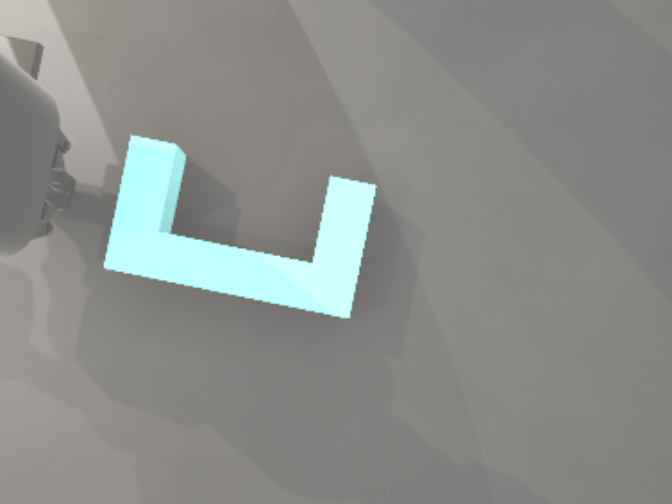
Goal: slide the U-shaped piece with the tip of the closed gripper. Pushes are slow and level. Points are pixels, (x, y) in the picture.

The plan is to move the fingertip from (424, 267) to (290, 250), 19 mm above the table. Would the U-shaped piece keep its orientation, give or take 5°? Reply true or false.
true

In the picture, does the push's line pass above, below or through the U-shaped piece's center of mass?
Through it

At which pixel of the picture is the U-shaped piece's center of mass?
(239, 244)

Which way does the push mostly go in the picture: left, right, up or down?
left
